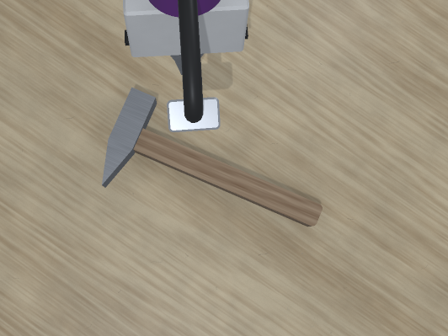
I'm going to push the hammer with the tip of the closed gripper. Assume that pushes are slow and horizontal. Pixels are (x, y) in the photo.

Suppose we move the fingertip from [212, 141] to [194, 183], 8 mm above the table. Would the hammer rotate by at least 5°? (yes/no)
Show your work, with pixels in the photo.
In the photo, it goes mostly down.
The center of mass is at [139, 137].
The push's line passes right of the center of mass.
Pushing down, right of the center of mass, turns it clockwise.
Answer: yes
